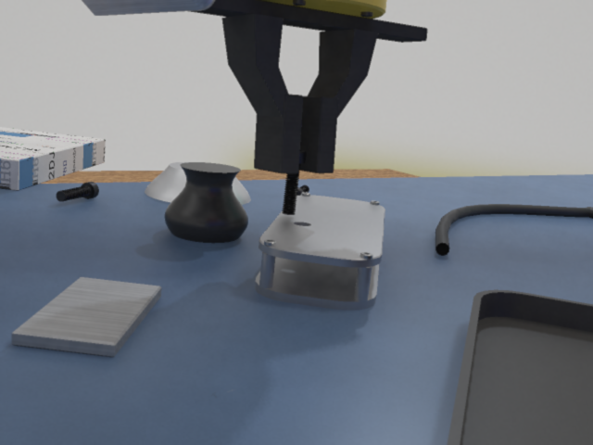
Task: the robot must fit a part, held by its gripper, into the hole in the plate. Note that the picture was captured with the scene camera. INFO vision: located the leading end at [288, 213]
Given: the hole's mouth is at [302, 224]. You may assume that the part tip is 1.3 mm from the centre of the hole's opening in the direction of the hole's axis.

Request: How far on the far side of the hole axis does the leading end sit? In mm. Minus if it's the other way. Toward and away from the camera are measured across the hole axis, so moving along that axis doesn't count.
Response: 11.8
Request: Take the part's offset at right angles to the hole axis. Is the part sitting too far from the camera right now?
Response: Yes
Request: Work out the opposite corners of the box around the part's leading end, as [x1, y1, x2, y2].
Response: [281, 212, 295, 215]
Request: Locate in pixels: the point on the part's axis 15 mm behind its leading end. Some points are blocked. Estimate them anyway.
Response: [292, 179]
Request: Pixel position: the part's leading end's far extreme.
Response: [288, 212]
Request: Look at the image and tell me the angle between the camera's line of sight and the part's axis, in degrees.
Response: 77.2°
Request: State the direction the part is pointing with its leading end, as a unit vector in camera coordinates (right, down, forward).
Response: [-0.11, 0.96, 0.24]
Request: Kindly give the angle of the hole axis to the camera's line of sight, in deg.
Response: 77.6°
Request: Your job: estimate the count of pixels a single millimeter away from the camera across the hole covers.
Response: 0.5
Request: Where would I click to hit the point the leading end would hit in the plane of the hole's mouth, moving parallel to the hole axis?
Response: [288, 216]
